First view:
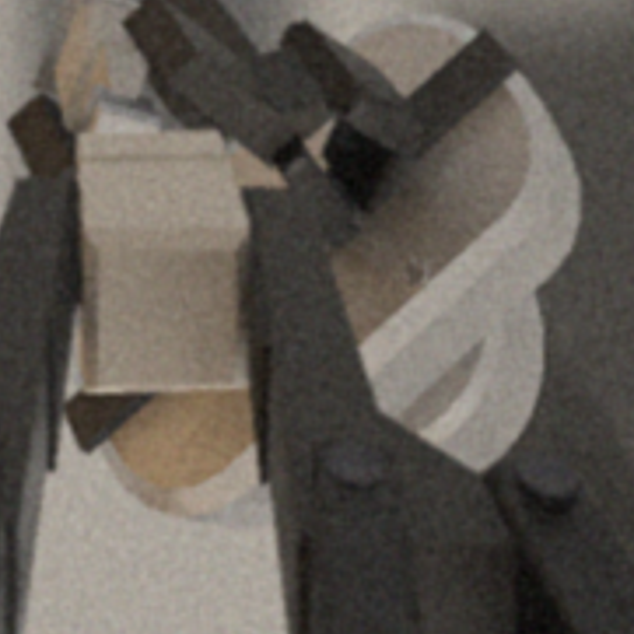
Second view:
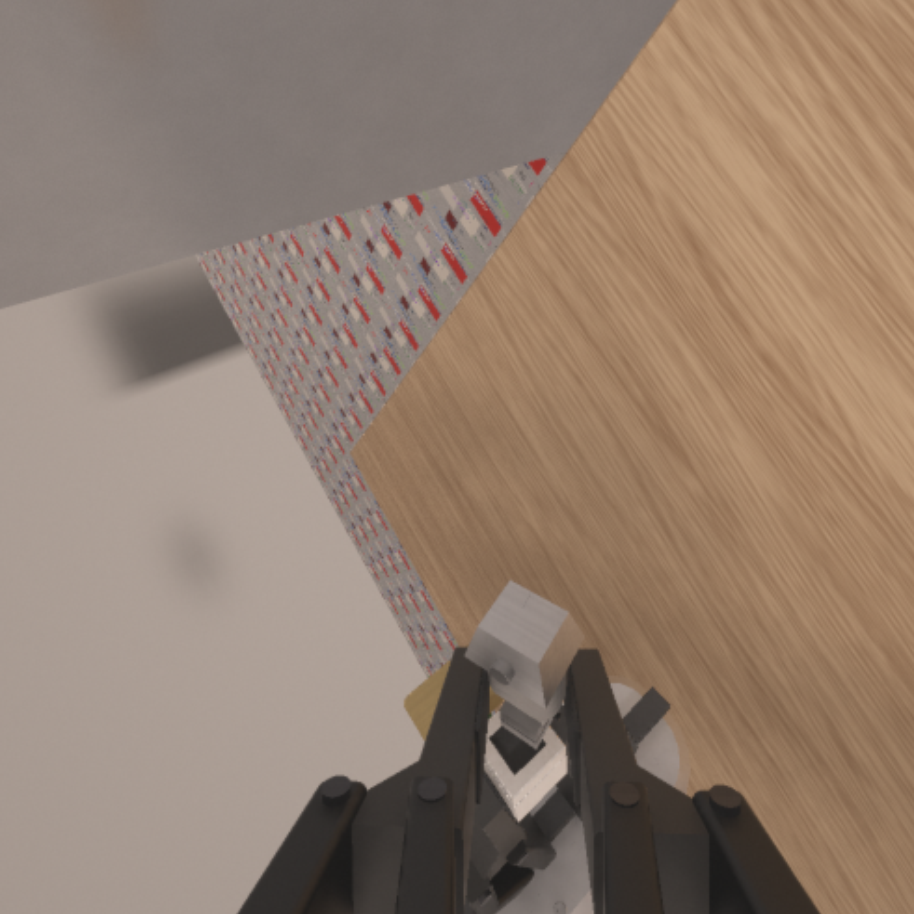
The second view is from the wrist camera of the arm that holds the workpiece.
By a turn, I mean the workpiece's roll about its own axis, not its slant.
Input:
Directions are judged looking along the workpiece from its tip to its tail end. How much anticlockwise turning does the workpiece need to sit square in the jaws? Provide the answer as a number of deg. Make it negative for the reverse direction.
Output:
-32
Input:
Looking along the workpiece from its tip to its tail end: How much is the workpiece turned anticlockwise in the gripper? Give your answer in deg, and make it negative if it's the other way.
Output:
32
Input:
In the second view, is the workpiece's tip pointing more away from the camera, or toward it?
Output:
away
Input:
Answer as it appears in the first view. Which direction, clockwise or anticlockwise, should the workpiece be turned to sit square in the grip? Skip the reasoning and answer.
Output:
clockwise
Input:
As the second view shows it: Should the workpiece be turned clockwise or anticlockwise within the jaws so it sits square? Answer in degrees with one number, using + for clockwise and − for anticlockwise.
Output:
-32
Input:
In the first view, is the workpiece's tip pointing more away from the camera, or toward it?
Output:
toward
